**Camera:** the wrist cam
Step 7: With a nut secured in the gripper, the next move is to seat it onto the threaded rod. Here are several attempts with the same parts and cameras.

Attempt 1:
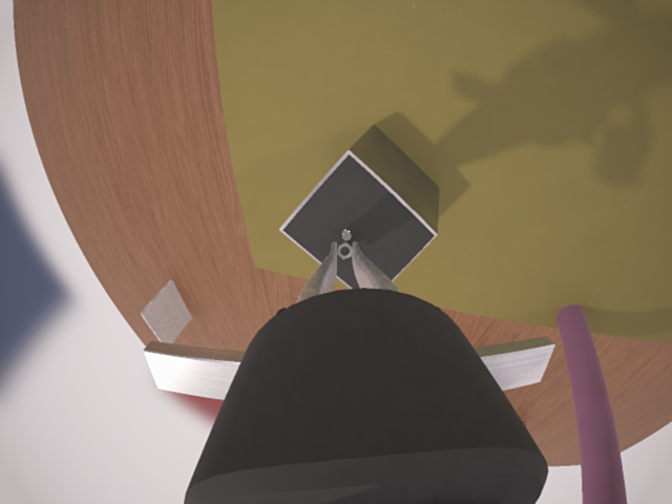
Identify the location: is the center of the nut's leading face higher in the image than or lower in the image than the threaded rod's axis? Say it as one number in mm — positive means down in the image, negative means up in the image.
8.7
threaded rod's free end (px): [347, 236]
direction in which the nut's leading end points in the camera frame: [-0.06, -0.19, 0.98]

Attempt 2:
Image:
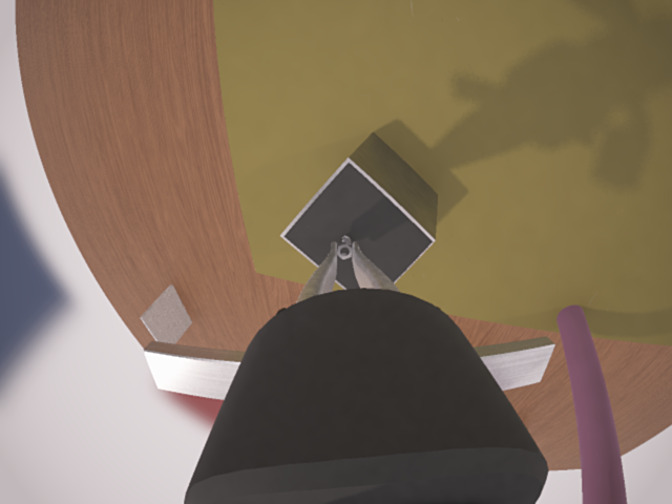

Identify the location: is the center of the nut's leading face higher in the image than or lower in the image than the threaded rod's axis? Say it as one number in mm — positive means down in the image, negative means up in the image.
3.5
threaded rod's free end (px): [346, 242]
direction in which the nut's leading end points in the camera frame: [0.01, -0.31, 0.95]

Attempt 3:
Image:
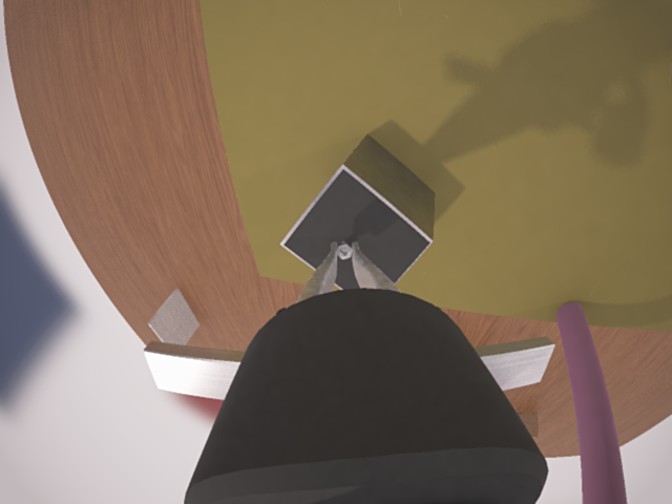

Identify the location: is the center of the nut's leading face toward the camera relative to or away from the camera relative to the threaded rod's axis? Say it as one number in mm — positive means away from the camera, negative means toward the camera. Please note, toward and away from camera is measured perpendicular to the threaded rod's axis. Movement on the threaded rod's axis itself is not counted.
-1.7
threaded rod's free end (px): [345, 248]
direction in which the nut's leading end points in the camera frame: [0.05, -0.32, 0.95]

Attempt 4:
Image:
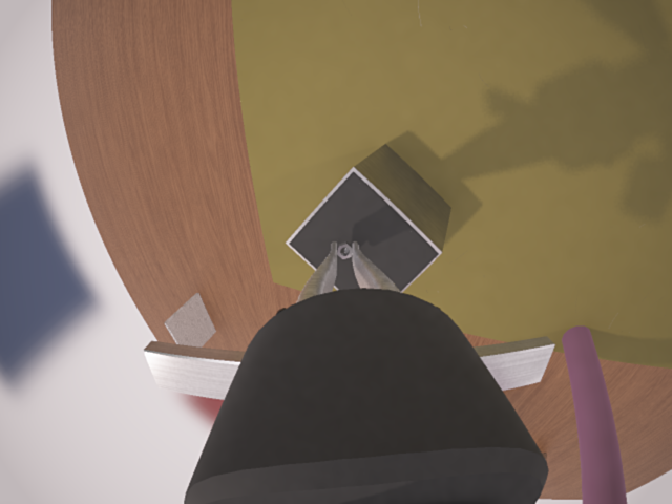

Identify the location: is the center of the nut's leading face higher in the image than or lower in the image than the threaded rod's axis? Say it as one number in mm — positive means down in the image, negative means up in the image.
-2.0
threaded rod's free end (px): [348, 251]
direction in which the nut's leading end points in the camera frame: [-0.05, -0.31, 0.95]

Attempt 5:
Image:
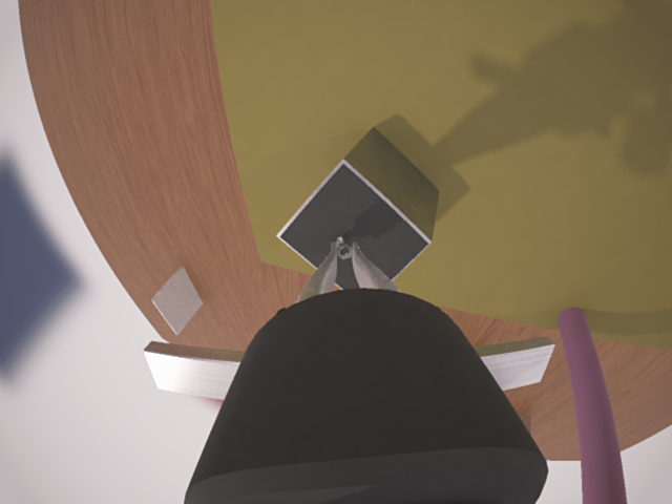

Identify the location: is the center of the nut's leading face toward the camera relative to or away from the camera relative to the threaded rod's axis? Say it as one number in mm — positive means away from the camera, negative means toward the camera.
1.2
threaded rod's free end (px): [340, 244]
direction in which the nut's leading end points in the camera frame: [0.00, -0.28, 0.96]

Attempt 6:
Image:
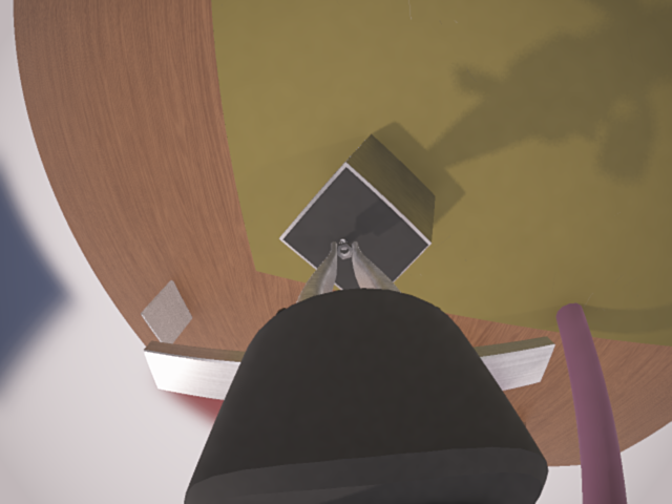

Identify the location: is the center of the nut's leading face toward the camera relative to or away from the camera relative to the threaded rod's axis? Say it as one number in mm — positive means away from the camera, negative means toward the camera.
0.0
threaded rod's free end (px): [344, 246]
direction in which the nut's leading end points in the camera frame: [0.00, -0.28, 0.96]
